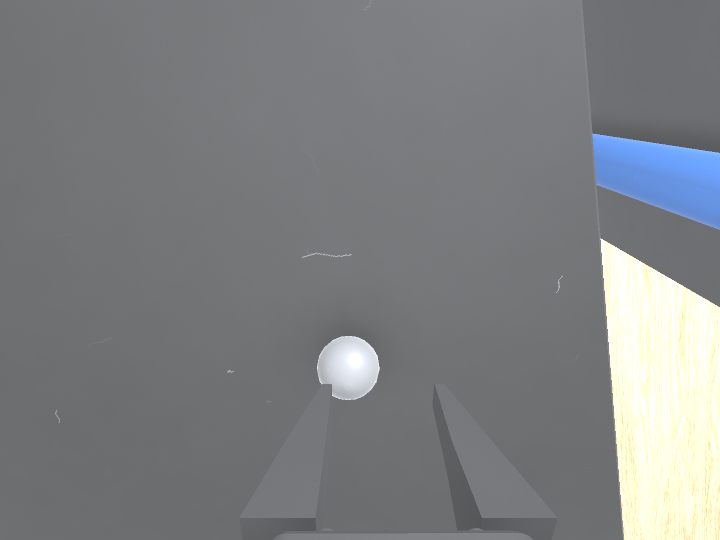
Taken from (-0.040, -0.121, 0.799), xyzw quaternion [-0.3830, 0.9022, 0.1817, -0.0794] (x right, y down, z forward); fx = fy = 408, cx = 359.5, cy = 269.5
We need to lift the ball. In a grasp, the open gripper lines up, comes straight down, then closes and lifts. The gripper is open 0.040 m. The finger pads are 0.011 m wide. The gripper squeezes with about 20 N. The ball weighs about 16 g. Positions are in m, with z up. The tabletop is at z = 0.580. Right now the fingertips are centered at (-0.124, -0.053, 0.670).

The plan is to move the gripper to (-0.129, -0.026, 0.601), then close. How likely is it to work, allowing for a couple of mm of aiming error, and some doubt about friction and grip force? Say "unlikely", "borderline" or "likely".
unlikely
